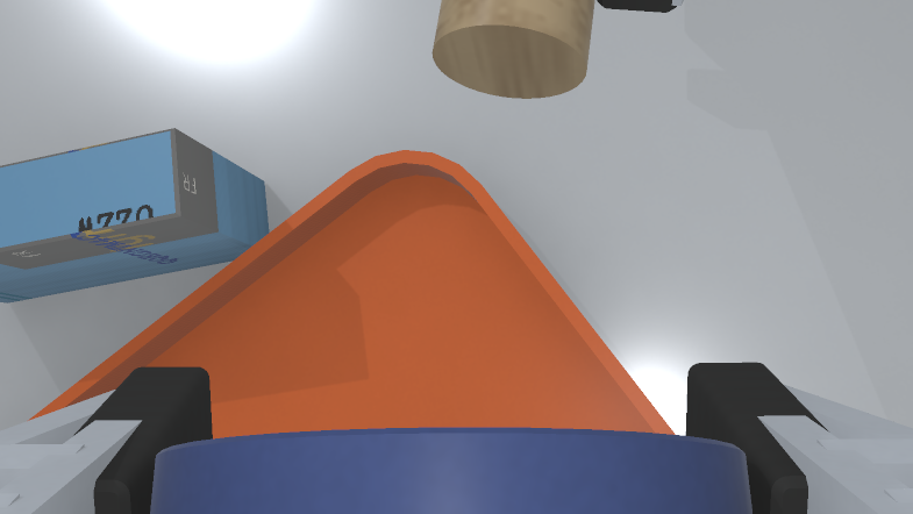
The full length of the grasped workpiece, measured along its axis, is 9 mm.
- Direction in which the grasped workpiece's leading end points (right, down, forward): [0.00, -0.93, 0.36]
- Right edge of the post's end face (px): (585, 75)
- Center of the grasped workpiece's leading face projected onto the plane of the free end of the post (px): (505, 71)
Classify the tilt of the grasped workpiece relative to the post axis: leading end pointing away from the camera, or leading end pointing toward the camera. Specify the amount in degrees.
Away, 1.4°
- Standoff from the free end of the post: 28.6 mm
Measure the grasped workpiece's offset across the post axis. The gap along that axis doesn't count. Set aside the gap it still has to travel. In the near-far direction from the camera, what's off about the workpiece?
It's too far from the camera.
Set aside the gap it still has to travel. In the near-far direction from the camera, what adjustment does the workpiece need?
Move it nearer the camera.
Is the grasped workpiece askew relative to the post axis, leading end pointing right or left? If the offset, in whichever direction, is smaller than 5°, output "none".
Left
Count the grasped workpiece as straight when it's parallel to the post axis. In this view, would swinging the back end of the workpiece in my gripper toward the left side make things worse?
No
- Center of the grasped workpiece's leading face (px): (448, 457)
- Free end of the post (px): (508, 64)
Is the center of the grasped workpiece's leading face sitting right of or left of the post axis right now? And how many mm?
Left, 0.2 mm
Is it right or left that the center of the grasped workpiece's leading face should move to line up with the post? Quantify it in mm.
Right, 0.2 mm
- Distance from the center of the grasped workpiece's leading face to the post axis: 1.2 mm
